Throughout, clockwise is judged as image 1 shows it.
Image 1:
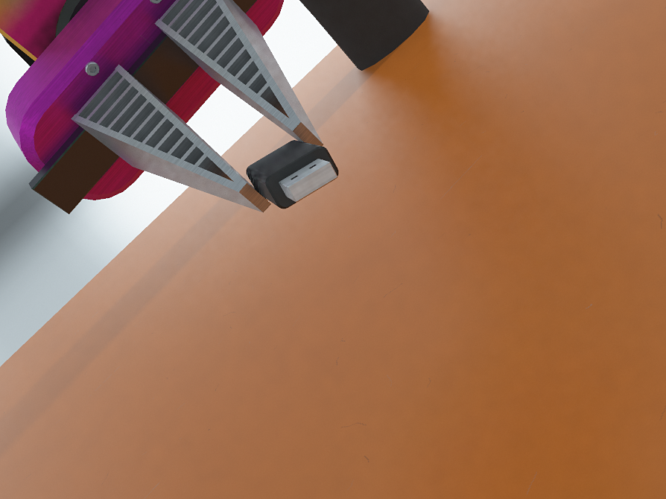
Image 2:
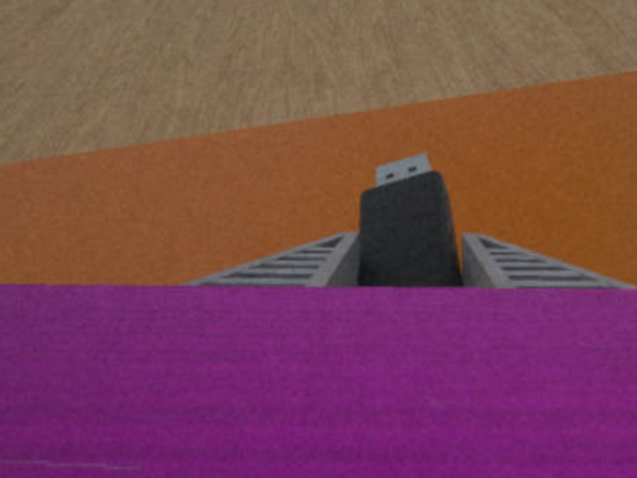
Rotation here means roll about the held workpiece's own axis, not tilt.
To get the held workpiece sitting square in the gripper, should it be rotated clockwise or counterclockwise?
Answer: counterclockwise

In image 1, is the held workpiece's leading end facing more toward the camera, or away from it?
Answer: toward

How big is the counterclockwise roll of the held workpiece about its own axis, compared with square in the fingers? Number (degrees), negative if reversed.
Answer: -18.3
